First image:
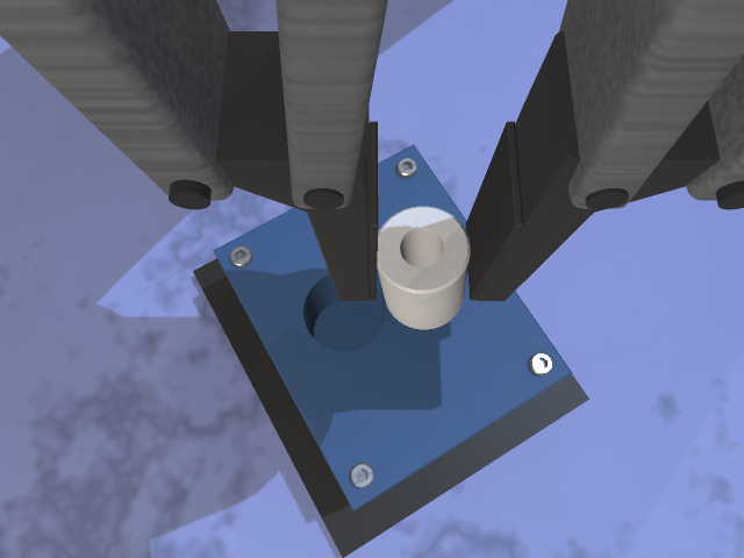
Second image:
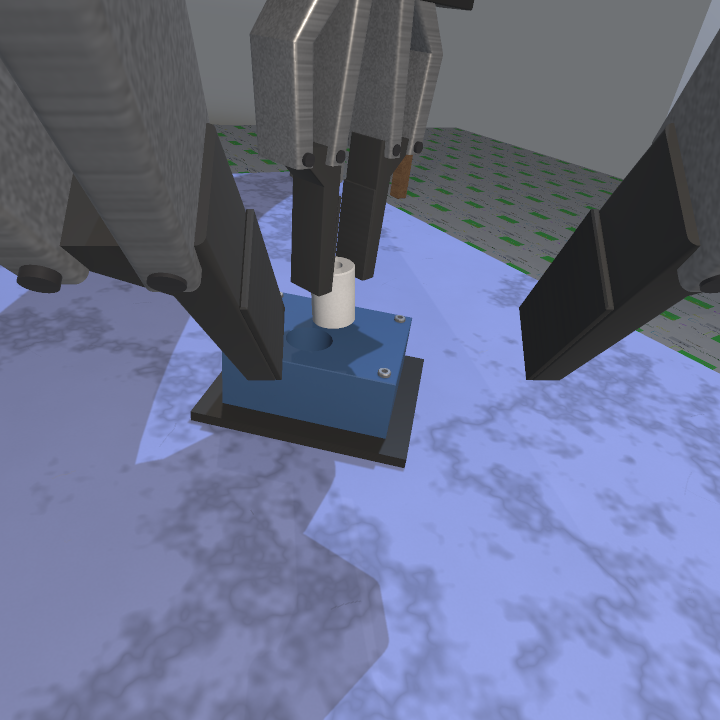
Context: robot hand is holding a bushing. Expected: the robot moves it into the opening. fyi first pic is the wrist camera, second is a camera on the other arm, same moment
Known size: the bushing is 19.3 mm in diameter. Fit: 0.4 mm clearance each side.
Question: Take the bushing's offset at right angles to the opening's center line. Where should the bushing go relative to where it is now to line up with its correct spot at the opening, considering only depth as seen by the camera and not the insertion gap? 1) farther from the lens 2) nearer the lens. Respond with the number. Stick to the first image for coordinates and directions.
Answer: 2
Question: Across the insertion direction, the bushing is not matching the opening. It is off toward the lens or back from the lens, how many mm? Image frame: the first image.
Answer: Back from the lens, 6 mm.
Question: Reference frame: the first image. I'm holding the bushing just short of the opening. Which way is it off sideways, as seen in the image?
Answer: Right.
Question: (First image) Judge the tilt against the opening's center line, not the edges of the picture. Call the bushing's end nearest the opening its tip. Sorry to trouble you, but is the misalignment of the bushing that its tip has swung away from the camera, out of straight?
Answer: No
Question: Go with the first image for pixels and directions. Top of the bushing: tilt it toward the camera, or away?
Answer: Toward
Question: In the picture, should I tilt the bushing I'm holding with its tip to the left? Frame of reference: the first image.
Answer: Yes
